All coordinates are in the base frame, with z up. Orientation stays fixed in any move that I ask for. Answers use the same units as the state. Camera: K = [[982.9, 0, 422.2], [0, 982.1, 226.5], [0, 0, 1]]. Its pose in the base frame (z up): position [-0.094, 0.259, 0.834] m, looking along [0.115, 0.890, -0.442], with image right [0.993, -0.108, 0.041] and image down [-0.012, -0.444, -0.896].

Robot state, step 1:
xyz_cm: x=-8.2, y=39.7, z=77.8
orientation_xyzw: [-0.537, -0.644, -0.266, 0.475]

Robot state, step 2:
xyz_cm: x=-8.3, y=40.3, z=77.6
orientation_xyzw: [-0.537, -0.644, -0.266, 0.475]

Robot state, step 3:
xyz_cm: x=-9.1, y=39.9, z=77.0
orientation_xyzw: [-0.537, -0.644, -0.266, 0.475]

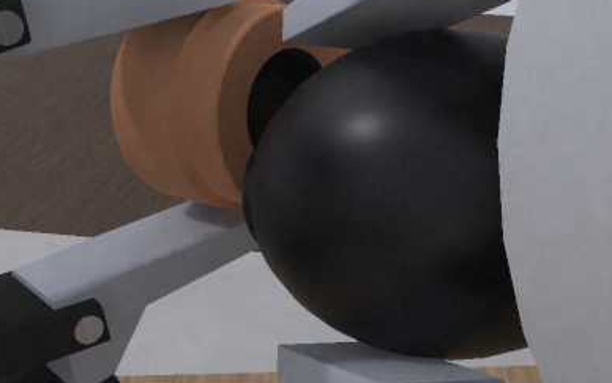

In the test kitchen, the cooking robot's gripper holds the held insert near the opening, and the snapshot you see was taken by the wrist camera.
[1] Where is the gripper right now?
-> x=-9.1, y=39.9, z=77.0
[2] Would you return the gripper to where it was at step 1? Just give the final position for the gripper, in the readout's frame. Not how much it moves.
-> x=-8.2, y=39.7, z=77.8
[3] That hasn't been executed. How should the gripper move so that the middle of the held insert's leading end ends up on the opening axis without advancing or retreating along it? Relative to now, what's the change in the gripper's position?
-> x=0.4, y=0.7, z=1.1
